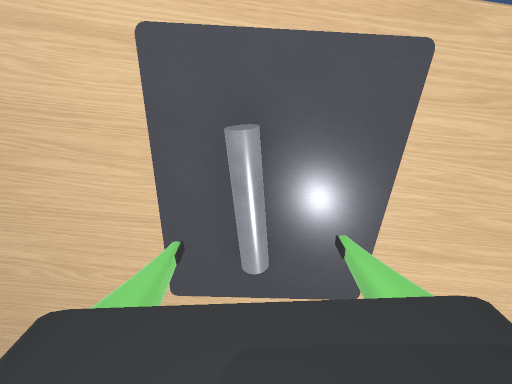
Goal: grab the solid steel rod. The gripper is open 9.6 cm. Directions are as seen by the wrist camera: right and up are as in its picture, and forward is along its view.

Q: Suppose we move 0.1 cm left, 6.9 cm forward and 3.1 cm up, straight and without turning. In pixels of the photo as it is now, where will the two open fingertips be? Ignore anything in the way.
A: (206, 195) and (309, 191)

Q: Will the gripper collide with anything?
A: No

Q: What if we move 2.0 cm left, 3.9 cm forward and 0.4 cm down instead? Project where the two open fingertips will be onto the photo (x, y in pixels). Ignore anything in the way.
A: (173, 239) and (293, 234)

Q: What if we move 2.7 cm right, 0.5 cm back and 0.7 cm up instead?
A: (225, 236) and (382, 230)

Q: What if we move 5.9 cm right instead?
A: (277, 245) and (428, 239)

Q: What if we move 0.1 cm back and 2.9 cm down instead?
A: (183, 291) and (335, 286)

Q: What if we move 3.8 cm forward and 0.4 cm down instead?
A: (198, 239) and (318, 235)

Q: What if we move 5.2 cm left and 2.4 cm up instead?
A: (102, 207) and (252, 201)

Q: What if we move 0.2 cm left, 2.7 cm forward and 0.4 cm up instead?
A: (191, 231) and (319, 226)

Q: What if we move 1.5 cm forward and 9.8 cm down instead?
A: (190, 380) and (328, 375)
